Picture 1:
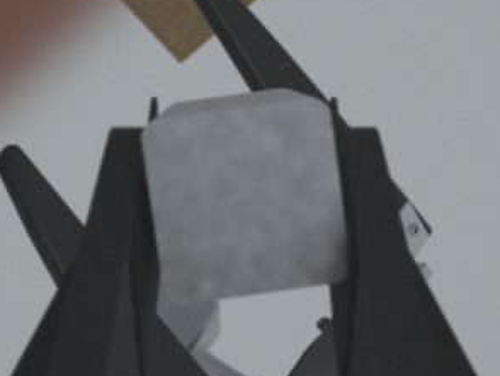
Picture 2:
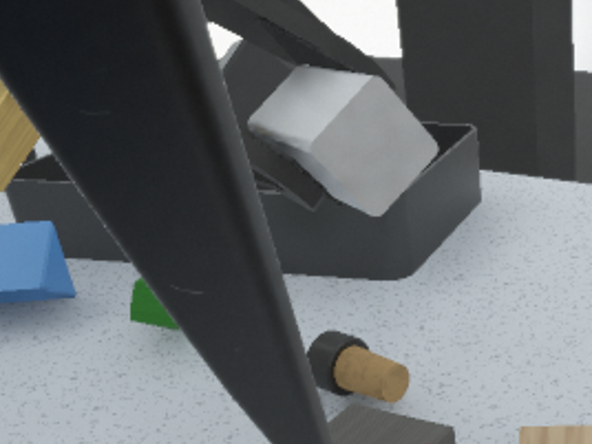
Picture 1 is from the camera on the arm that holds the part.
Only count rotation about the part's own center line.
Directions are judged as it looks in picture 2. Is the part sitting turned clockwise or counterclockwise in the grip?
Clockwise
